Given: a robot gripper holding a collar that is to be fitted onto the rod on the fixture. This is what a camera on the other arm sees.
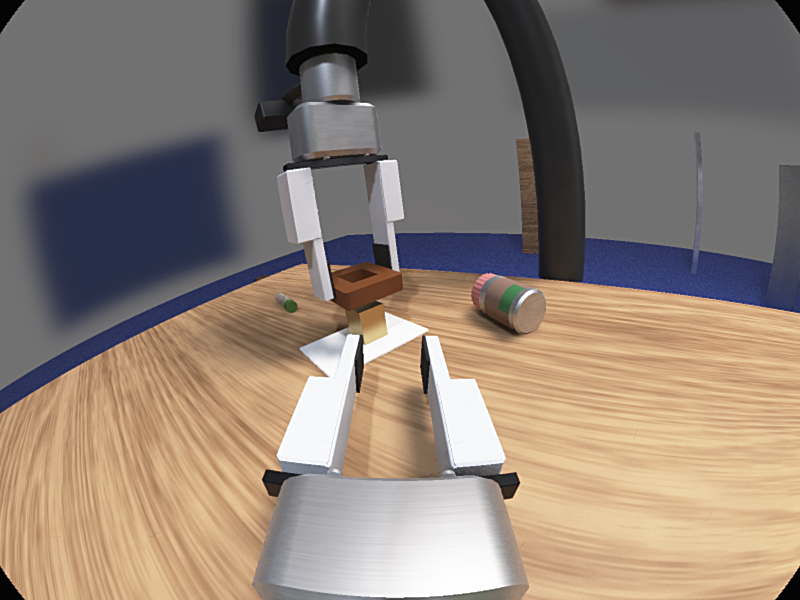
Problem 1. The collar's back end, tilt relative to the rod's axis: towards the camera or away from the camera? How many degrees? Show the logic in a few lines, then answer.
If it were straight, the collar would be seen about 72° from end-on
It's seen about 68° from end-on
Its back end leans 72 - 68 = 4° towards the camera, so its bottom points away from the camera
Answer: Towards, 4 degrees

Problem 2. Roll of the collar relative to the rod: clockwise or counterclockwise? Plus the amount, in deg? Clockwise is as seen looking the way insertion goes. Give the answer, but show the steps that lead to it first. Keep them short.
Across its bottom, its midline runs from [331, 301] to [384, 282]
Matched to the rod, that would run from [331, 301] to [384, 282]
So it's rolled about 0°
Answer: 0 degrees

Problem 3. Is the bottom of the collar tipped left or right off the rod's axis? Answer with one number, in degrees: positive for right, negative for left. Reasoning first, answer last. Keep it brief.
Bottom at [359, 291]
10 mm back along its center line: [358, 280]
If it were straight, that would be at [357, 279]
The difference has a component of 0.4 px right
At about 1.22 px/mm, that's 0.4 / 1.22 = 0.3 mm
Its back end leans asin(0.3 / 10) = 2° that way, so its bottom points left
Answer: -2
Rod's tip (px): [363, 304]
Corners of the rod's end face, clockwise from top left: [344, 306], [367, 297], [383, 303], [359, 313]
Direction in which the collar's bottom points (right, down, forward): [0.08, 0.91, 0.41]

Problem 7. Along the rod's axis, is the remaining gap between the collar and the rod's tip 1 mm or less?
No
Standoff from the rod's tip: 12.2 mm
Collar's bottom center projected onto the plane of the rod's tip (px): [362, 305]
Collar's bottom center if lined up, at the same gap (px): [361, 291]
